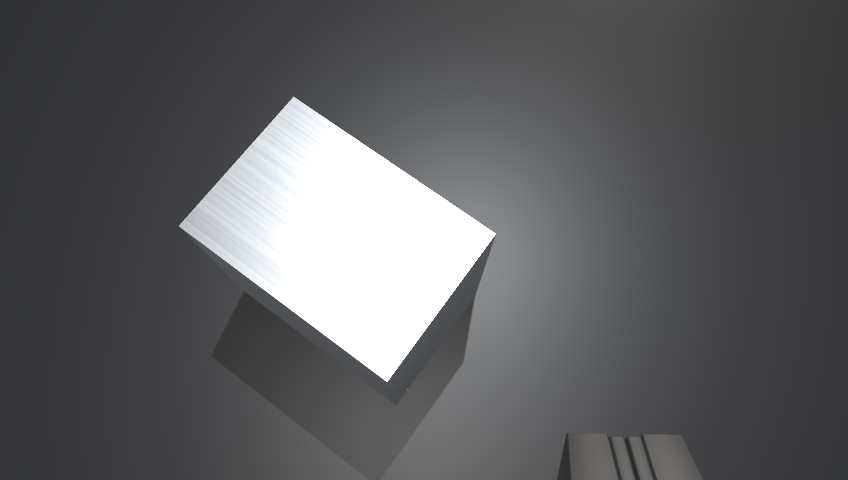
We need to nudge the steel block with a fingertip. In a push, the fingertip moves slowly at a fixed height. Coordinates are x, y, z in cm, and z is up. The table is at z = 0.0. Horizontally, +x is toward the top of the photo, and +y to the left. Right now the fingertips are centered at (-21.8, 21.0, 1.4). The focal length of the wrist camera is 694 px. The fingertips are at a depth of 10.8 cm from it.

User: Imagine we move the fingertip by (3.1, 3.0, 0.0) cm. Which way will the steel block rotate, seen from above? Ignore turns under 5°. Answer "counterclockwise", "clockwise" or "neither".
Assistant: counterclockwise

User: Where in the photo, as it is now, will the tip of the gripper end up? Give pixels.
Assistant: (422, 275)

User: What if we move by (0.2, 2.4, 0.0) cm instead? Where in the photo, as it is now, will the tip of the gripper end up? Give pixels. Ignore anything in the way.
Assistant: (460, 449)

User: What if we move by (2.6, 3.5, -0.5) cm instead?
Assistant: (396, 305)
